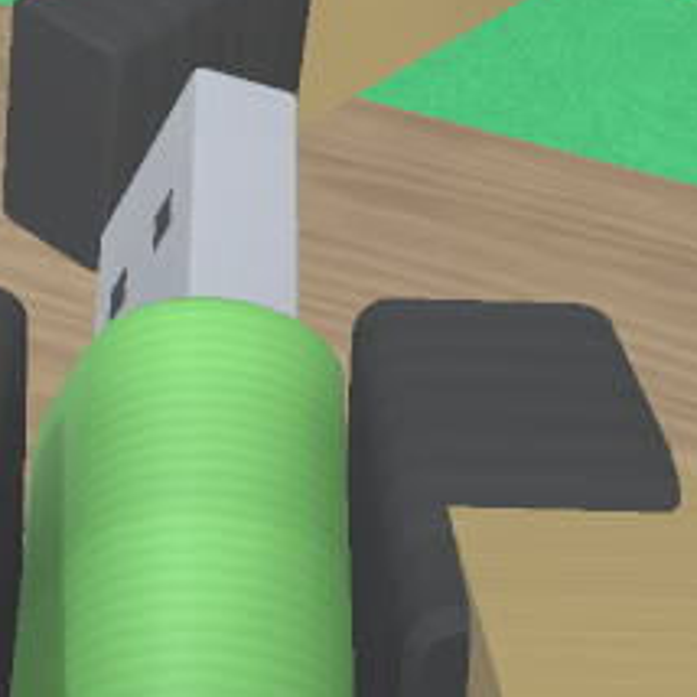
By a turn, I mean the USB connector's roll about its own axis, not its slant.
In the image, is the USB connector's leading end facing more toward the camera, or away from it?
Away
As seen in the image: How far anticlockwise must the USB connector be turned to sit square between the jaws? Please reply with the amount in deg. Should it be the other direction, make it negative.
19.7
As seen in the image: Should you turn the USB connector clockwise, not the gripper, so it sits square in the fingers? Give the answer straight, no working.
No
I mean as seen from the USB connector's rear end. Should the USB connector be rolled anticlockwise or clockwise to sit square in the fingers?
Anticlockwise
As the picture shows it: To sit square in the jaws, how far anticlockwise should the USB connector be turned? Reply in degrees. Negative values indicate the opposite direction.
19.7
